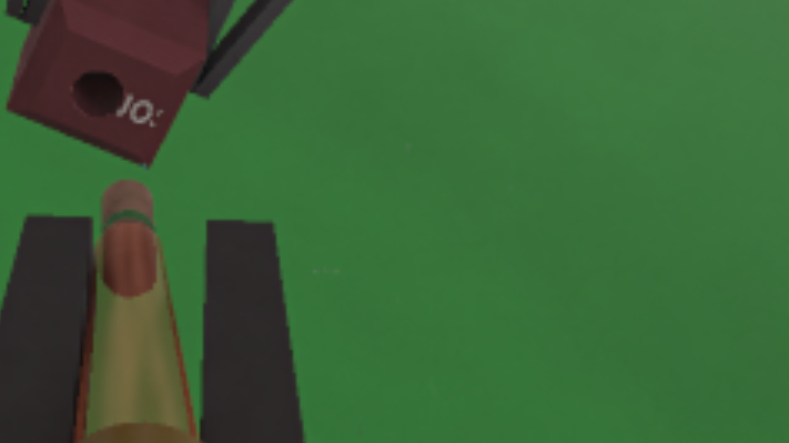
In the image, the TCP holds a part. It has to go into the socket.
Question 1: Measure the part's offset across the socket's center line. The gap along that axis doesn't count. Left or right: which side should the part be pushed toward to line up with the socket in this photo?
left
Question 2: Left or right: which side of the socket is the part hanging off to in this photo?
right
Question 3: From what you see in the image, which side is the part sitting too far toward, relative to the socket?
The right
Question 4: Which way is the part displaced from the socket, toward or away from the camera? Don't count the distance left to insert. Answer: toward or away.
toward
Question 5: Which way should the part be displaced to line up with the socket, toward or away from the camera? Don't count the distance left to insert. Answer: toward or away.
away
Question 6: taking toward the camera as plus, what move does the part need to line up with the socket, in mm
-2 mm
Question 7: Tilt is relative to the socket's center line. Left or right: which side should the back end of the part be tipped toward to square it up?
Left
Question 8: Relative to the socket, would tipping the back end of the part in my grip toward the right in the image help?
No
